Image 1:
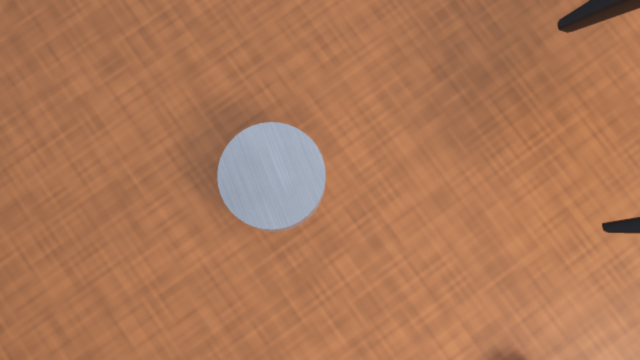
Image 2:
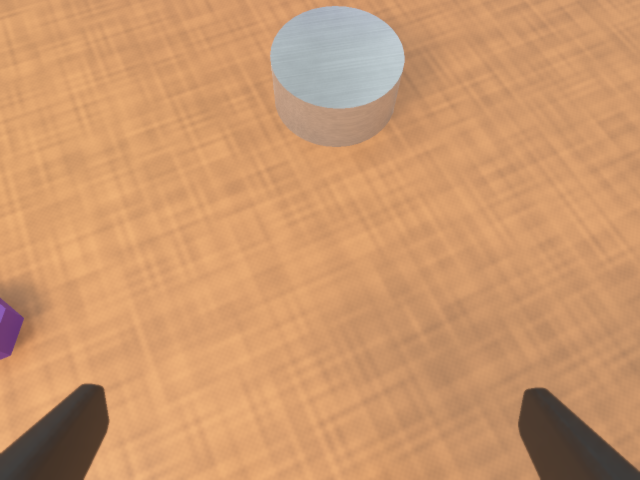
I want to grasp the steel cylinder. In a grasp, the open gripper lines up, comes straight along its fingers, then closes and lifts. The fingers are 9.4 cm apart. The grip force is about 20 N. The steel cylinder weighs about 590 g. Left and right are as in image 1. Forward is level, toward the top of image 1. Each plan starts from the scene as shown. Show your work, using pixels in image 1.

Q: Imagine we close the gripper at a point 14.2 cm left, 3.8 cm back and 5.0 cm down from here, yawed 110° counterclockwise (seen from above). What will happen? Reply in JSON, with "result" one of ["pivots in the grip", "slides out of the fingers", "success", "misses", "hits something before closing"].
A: Open fingertips: (213, 256) and (365, 171)
Their height above the table: 2.7 cm
Way in: clear.
The fingers overlap it by 0.7 cm from their tips.
They meet a corner or a slope.
That's too steep for friction to hold.
Answer: {"result": "slides out of the fingers"}

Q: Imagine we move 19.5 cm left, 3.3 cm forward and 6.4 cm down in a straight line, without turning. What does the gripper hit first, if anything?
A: Path of the gripper's tip: (584, 125) to (200, 92)
Height above the table: 7.7 cm to 1.3 cm
After 14.8 cm, a finger hits the steel cylinder at (318, 188).
Answer: The steel cylinder

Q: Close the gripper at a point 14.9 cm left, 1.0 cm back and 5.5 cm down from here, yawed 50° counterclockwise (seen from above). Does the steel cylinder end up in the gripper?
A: Open fingertips: (205, 120) and (351, 205)
Their height above the table: 2.1 cm
Way in: clear.
The fingers overlap it by 1.6 cm from their tips.
Width at the pads: 5.7 cm
Once gripped, the pads press on it about 10° from head-on.
Weight: about 590 g
Center of mass: (273, 178)
The pads can hold that.
Answer: Yes.

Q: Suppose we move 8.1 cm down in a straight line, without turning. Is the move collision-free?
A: Path of the gripper's tip: (584, 125) to (532, 153)
Height above the table: 7.7 cm to -0.4 cm
After 7.3 cm, a finger hits the table at (558, 234).
Answer: No

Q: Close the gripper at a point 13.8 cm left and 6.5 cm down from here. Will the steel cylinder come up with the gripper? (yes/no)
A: Open fingertips: (286, 69) and (313, 229)
Their height above the table: 1.2 cm
Way in: clear.
The fingers overlap it by 2.0 cm from their tips.
They meet a corner or a slope.
That's too steep for friction to hold.
Answer: no

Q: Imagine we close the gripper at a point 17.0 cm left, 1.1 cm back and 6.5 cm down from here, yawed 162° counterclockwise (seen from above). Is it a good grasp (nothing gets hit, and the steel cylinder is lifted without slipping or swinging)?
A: Open fingertips: (229, 249) and (255, 87)
Their height above the table: 1.2 cm
Way in: clear.
The fingers overlap it by 1.9 cm from their tips.
They meet a corner or a slope.
That's too steep for friction to hold.
Answer: No.

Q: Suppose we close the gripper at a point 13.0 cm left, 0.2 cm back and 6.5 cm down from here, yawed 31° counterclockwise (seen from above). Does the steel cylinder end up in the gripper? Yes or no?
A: Open fingertips: (258, 91) and (366, 214)
Their height above the table: 1.2 cm
Way in: clear.
The fingers overlap it by 1.1 cm from their tips.
They meet a corner or a slope.
That's too steep for friction to hold.
Answer: No
